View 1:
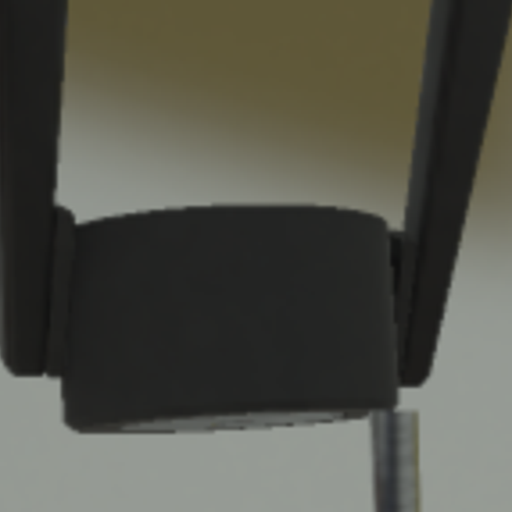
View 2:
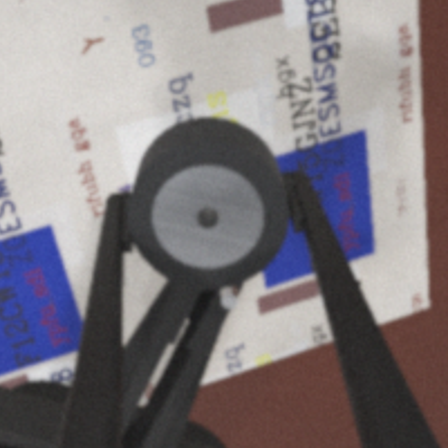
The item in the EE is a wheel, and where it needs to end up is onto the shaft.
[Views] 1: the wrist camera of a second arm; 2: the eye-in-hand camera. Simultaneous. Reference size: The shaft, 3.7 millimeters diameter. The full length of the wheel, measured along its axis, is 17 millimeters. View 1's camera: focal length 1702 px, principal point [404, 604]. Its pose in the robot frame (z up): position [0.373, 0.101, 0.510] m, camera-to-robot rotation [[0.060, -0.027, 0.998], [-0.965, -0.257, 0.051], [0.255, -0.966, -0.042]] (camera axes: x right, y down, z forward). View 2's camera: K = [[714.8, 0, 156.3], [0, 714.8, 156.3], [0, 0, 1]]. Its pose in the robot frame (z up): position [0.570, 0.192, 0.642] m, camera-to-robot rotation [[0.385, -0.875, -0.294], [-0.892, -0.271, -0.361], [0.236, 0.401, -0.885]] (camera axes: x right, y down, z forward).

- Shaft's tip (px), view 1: [393, 411]
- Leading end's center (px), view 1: [233, 422]
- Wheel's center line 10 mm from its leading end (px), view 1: [225, 311]
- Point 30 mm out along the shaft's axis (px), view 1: [381, 8]
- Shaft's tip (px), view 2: [230, 301]
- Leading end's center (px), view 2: [208, 185]
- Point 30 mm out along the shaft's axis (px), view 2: [239, 389]
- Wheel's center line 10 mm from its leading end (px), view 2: [207, 203]
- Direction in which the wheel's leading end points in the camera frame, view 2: [0.07, -0.33, 0.94]
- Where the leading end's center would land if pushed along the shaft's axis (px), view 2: [207, 183]
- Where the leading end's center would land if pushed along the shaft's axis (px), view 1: [234, 429]
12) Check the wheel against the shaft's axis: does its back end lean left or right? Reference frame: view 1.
Left
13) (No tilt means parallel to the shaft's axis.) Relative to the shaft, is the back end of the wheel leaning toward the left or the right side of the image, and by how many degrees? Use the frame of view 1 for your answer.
Toward the left side, 2.0 degrees
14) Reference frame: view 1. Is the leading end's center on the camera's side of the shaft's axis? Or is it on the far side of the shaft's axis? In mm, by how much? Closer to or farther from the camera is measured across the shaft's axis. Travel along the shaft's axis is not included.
25.5 mm to the far side
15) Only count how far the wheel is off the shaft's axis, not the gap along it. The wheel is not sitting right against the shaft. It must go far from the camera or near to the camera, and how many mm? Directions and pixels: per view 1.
Near to the camera, by 25.5 mm.
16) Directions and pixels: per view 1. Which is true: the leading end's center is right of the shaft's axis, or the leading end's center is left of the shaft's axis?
Left
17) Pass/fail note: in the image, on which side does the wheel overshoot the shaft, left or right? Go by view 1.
Left
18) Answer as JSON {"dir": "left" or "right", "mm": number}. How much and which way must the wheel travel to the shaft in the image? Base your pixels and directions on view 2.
{"dir": "right", "mm": 2.3}
